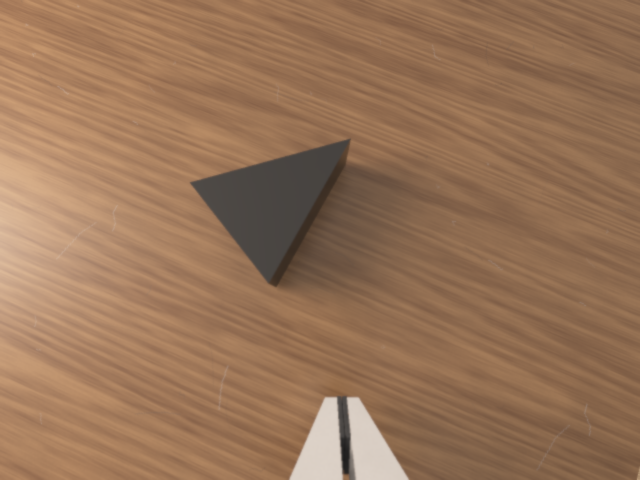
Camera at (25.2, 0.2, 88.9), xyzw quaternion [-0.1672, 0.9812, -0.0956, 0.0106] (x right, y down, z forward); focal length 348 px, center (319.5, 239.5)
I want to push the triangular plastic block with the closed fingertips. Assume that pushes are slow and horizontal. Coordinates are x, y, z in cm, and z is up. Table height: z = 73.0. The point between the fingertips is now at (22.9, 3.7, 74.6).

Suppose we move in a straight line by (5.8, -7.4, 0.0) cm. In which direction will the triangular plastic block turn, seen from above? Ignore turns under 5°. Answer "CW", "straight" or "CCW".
CW

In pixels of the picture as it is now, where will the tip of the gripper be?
(267, 190)

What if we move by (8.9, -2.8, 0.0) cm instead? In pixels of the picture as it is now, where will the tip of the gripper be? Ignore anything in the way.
(155, 267)

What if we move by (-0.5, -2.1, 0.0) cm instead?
(370, 364)
